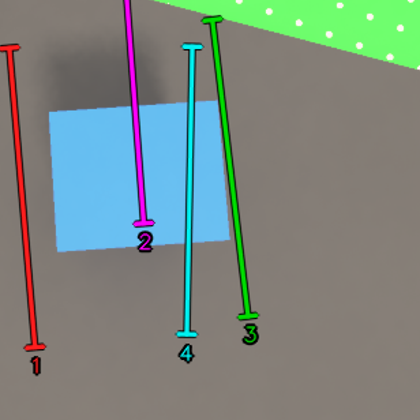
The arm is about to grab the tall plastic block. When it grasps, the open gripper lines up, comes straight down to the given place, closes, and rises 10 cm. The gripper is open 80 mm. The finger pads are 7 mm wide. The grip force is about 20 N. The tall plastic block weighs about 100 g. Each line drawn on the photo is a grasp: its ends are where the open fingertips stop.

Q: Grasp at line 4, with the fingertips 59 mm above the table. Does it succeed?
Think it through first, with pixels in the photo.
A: Open fingertips: [186, 334] and [192, 46]
Way in: clear.
The fingers overlap it by 30 mm from their tips.
Width at the pads: 32 mm
Once gripped, the pads press on it head-on.
Weight: about 100 g
Center of mass: [131, 188], 17 mm horizontally from the middle of where it's gripped
The pads can hold that.
Answer: Yes
